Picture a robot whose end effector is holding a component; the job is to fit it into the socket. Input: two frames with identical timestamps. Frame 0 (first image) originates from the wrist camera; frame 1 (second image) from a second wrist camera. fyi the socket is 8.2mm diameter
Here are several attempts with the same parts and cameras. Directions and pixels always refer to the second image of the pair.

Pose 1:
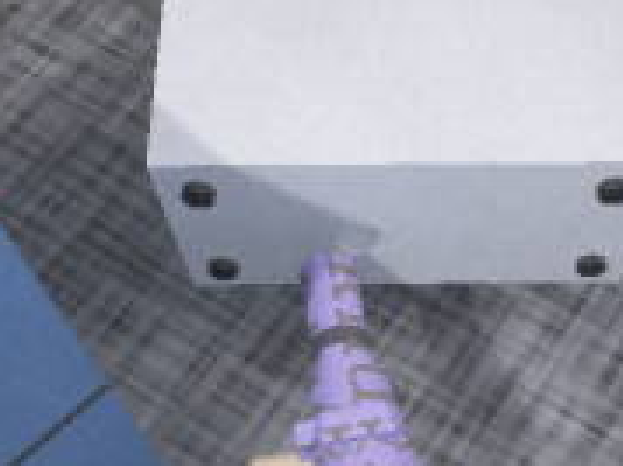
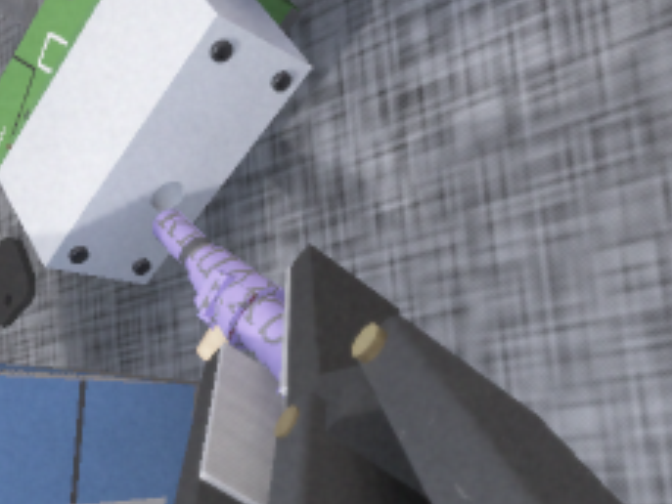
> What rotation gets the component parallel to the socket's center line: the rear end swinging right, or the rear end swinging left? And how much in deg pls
Left, 8.7°
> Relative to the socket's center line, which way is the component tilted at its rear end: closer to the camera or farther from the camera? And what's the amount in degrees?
Closer, 5.8°
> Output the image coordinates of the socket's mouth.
(168, 196)
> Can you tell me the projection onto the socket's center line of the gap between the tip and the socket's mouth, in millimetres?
4.0 mm

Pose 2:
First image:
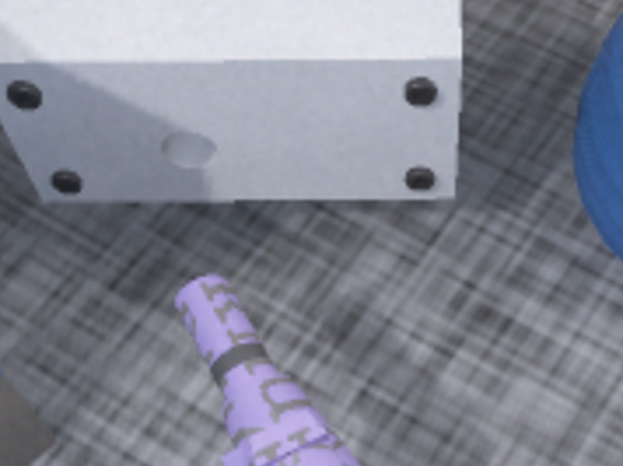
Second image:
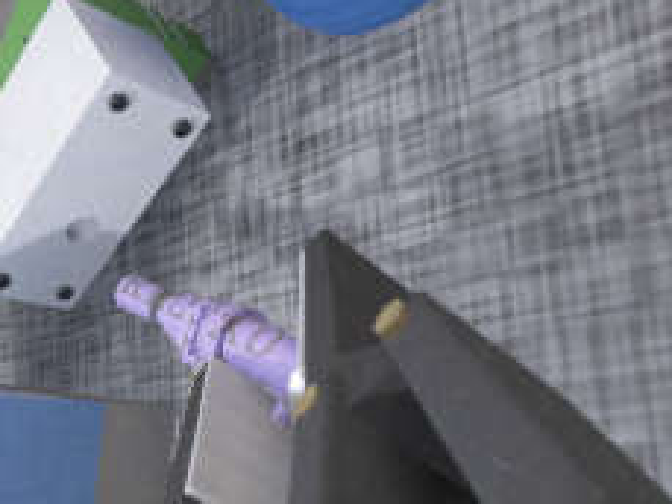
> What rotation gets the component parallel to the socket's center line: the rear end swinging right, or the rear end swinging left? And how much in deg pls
Left, 25.0°
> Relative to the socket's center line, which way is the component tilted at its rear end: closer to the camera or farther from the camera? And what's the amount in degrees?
Closer, 15.4°
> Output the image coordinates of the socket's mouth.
(83, 229)
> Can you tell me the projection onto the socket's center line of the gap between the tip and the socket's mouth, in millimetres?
24.8 mm
